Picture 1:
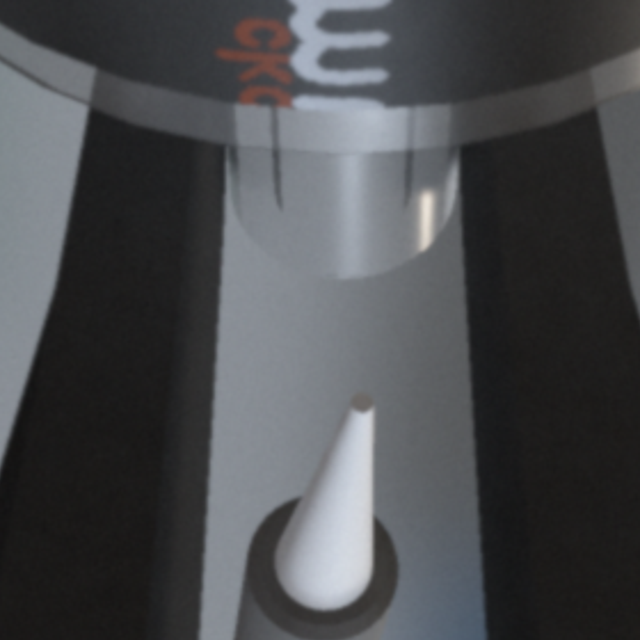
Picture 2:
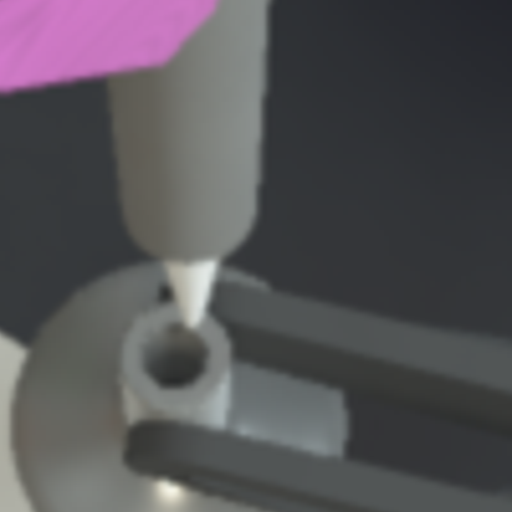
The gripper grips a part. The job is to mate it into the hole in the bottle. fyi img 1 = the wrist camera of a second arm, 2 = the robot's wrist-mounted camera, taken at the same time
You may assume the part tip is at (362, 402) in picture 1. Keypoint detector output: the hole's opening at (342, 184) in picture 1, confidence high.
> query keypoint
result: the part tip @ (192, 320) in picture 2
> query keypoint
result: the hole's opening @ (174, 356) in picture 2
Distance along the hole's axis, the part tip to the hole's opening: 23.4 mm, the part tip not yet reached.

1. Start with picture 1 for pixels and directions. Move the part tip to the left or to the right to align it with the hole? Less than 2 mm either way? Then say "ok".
ok
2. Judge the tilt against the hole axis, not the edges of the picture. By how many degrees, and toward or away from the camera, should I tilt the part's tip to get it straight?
2 degrees, away from the camera.
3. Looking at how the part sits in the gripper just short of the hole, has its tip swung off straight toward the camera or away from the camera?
Its tip has swung 2° toward the camera.
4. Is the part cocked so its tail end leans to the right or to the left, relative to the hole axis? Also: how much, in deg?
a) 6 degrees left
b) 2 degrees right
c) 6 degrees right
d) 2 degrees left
a
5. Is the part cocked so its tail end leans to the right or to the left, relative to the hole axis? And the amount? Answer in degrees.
Left, 6 degrees
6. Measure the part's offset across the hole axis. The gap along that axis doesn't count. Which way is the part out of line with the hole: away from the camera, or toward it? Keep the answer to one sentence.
It is out of line toward the camera.
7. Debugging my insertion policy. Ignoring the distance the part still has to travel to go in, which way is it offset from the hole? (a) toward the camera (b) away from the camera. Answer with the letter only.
a
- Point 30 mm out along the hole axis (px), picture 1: (342, 414)
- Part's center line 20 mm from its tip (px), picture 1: (334, 517)
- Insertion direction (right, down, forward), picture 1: [0.00, -0.62, -0.79]
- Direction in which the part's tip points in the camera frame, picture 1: [0.10, -0.59, -0.80]
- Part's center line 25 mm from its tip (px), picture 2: (189, 225)
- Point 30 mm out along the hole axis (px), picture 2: (172, 287)
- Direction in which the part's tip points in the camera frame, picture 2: [0.03, 0.29, 0.96]
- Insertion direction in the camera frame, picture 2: [0.02, 0.19, 0.98]
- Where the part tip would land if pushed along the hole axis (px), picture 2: (192, 370)
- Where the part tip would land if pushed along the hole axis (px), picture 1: (364, 218)
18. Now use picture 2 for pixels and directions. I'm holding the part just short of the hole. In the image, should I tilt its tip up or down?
Up
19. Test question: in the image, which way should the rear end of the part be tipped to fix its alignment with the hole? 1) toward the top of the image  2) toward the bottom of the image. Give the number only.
2
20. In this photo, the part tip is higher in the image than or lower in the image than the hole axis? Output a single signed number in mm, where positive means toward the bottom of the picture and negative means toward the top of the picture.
1.8
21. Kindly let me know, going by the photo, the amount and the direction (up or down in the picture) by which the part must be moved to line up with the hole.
Up, 1.8 mm
